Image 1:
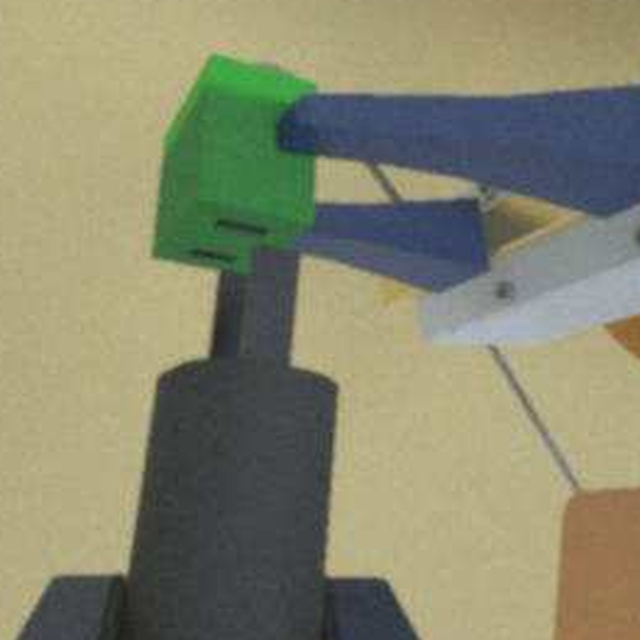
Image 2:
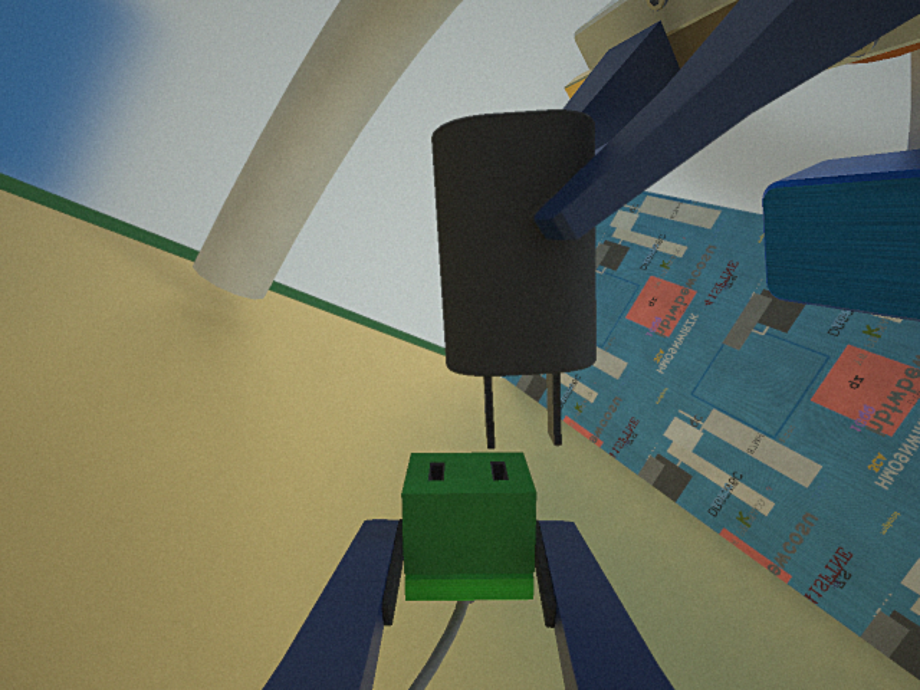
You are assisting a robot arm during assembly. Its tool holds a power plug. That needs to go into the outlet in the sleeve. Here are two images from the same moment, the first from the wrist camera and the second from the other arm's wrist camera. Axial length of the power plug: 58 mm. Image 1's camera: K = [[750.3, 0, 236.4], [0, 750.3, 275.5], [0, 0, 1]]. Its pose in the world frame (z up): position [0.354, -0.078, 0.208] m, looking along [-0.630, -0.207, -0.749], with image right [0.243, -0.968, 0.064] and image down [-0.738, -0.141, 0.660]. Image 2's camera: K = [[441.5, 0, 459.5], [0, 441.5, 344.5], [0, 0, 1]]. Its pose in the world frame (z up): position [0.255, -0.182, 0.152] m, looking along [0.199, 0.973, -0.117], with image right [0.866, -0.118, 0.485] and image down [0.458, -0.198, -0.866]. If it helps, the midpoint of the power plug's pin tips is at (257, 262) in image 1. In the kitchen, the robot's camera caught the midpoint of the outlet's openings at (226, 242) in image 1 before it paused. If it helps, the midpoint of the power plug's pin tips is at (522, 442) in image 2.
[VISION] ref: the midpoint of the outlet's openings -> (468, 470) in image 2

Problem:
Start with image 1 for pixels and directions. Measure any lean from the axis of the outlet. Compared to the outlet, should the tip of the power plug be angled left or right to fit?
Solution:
Left.
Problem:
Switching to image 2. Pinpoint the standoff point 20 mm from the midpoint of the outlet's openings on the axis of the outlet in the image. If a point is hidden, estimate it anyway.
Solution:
(467, 376)
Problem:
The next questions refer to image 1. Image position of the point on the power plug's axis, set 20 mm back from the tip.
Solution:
(240, 410)
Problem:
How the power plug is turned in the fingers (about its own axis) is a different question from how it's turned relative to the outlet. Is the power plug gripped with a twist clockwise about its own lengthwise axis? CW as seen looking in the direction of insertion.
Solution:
yes
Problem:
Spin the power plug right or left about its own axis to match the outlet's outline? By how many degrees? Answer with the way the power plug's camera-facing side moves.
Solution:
left, 1°
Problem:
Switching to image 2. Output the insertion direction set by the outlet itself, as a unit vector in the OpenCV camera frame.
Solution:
[0.01, 0.98, 0.20]
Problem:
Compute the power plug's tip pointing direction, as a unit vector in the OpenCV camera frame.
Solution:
[0.06, 0.98, 0.17]
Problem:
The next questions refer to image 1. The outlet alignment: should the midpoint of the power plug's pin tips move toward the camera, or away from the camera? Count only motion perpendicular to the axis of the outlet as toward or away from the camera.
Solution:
away
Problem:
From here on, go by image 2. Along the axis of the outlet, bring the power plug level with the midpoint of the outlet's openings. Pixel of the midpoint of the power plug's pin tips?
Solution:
(521, 473)
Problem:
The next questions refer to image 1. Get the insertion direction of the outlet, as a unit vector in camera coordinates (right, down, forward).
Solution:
[0.06, -0.94, 0.34]
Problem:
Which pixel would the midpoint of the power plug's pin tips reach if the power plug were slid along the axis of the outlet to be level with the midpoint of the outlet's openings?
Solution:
(260, 217)
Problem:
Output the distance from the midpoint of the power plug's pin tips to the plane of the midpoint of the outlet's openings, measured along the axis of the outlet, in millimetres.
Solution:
6.6 mm
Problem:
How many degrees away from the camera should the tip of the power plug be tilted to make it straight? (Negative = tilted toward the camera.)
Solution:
2°
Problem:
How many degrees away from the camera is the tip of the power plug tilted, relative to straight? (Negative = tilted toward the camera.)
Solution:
-2°
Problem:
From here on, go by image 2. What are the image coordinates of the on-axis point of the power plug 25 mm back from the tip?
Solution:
(518, 316)
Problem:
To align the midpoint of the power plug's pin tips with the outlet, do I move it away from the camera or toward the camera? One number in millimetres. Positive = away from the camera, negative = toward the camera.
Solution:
+0.1
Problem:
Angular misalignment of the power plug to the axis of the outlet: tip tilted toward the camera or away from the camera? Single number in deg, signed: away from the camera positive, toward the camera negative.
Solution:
-2
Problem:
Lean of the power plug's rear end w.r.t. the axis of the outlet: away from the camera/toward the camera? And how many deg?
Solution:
away, 2°
